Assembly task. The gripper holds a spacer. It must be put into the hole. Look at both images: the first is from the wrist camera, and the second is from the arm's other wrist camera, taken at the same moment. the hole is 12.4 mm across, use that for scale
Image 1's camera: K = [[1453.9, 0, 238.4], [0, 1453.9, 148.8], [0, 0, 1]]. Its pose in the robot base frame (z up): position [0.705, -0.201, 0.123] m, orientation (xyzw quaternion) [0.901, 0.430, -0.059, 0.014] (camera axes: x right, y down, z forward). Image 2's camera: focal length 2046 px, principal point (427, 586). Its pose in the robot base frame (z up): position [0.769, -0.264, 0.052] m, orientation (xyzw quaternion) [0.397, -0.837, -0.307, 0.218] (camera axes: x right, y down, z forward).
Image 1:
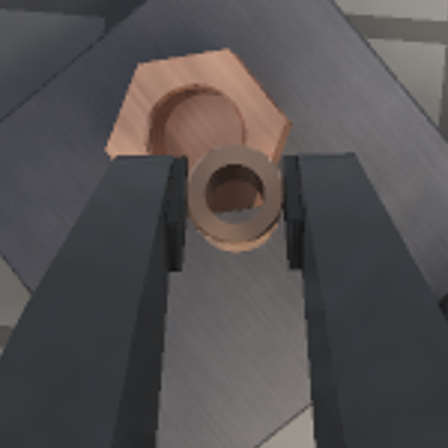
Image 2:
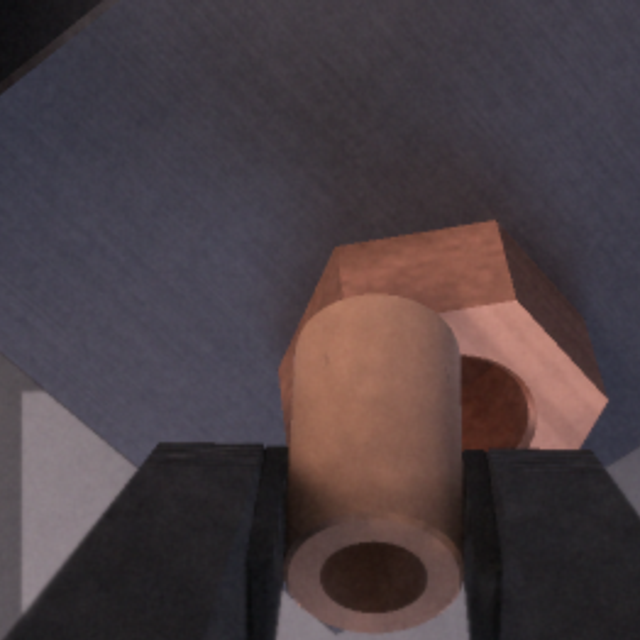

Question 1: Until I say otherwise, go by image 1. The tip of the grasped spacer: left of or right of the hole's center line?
right

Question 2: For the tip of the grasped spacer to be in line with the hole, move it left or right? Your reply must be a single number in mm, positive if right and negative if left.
-5.9

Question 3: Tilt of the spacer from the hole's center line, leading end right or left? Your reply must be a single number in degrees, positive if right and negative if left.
-6.4

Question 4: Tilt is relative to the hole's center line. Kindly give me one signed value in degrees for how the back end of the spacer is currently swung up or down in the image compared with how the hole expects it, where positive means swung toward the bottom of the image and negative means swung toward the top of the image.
-5.0°

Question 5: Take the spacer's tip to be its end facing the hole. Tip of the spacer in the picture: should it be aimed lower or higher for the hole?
higher

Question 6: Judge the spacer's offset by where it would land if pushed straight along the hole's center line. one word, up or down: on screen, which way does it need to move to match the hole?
up

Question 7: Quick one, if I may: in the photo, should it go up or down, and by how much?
Up, 9.3 mm

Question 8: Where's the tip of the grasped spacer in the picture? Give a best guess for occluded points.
(236, 206)

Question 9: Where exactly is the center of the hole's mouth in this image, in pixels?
(195, 135)

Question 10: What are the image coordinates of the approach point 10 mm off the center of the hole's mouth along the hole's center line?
(183, 132)

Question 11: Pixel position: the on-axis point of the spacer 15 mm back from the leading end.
(235, 197)

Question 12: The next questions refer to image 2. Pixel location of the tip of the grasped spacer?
(377, 357)

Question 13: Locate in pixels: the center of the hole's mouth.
(447, 426)

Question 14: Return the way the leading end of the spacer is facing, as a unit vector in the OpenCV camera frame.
[0.00, -0.75, 0.66]

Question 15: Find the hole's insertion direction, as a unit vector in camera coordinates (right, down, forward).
[-0.12, -0.69, 0.72]

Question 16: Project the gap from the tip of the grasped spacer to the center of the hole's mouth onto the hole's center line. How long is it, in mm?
3.4 mm

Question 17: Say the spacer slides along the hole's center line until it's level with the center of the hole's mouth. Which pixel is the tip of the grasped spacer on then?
(372, 328)

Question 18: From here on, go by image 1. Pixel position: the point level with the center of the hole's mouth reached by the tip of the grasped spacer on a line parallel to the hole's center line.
(239, 206)

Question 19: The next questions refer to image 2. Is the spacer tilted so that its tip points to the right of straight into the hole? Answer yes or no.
yes

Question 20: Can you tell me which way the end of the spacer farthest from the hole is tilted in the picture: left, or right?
Left
